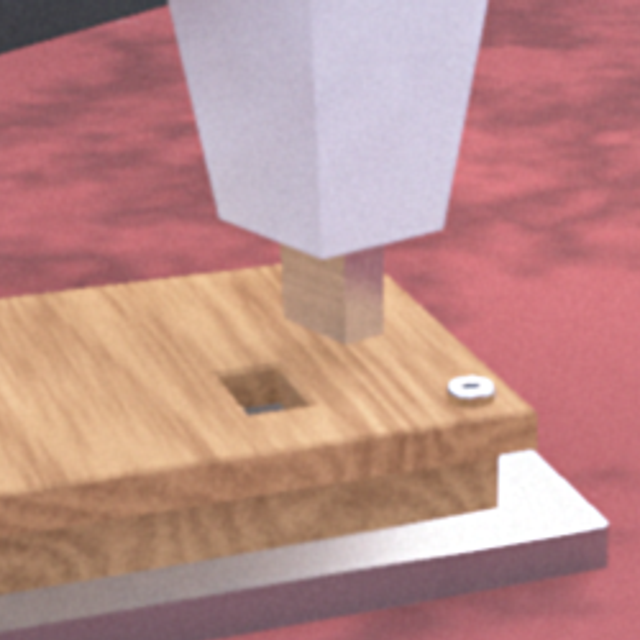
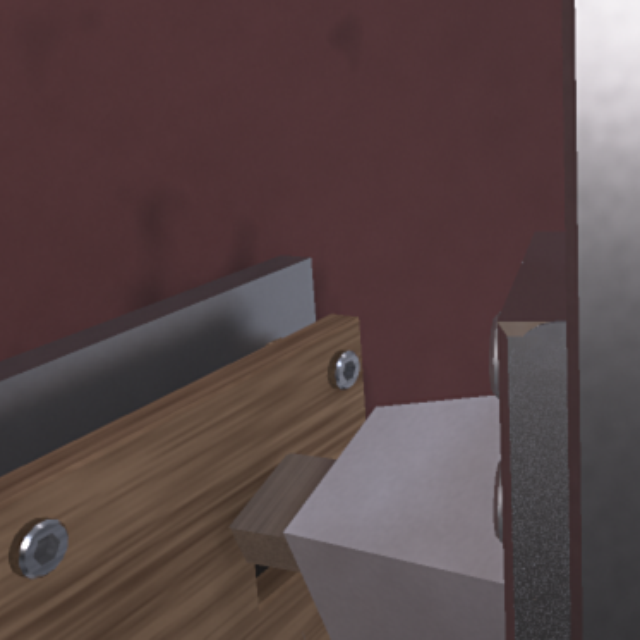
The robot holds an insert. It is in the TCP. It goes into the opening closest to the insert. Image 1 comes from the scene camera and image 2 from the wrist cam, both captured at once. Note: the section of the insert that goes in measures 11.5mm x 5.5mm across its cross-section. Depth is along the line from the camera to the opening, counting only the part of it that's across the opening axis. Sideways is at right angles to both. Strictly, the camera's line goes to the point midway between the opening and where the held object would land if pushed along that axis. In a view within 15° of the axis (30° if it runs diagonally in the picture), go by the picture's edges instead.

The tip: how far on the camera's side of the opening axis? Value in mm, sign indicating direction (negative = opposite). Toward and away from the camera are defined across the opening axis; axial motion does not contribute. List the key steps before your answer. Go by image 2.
Image 2: tip at [265, 505], opening at [294, 550]
Image 1: tip at [333, 326], opening at [263, 388]
Let g be the gap along the axis, d the offset away from image 2's camera, and s the offset downward in image 2
s ≈ -4.4 mm
In image 2 it looks -4.6 mm out along the axis: 0.83 g + 0.56 d + 0.01 s = -4.6
In image 1 it looks 6.6 mm out along the axis: 0.93 g - 0.34 d + 0.12 s = 6.6
Solving: g = 3.0 mm, d = -12.6 mm
=> 12.6
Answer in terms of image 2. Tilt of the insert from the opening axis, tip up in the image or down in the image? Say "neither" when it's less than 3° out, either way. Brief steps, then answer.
Tip at [265, 505]
30 mm back along its center line: [496, 543]
If it were straight, that would be at [496, 548]
The difference has a component of 4.7 px up in the image
At about 9.99 px/mm, that's 4.7 / 9.99 = 0.5 mm
Its tail end leans asin(0.5 / 30) = 1° that way, so its tip points down in the image
=> neither
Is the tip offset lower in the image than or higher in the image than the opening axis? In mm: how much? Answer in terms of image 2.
Higher, 4.4 mm
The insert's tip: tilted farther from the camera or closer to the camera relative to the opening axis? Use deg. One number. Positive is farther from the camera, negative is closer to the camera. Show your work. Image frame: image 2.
If it were straight, the insert would be seen about 54° from end-on
It's seen about 53° from end-on
Its tail end leans 54 - 53 = 1° closer to the camera, so its tip points farther from the camera
=> 1
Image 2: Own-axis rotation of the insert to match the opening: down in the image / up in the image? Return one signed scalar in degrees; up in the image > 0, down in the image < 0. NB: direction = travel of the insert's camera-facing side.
20
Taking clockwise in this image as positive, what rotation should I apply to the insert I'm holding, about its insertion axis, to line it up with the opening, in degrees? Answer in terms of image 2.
+20°
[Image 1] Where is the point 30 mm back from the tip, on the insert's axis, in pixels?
[327, 62]
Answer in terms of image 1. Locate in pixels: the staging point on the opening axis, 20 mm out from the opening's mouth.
[253, 211]
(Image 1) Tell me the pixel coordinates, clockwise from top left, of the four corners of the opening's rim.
[215, 372], [277, 363], [313, 404], [248, 413]
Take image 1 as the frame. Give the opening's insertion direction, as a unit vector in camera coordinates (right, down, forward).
[-0.01, 0.89, 0.46]
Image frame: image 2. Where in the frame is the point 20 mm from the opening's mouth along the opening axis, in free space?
[432, 578]
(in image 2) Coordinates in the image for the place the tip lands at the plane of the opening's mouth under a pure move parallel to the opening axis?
[244, 501]
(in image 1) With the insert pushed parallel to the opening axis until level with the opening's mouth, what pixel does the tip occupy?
[334, 351]
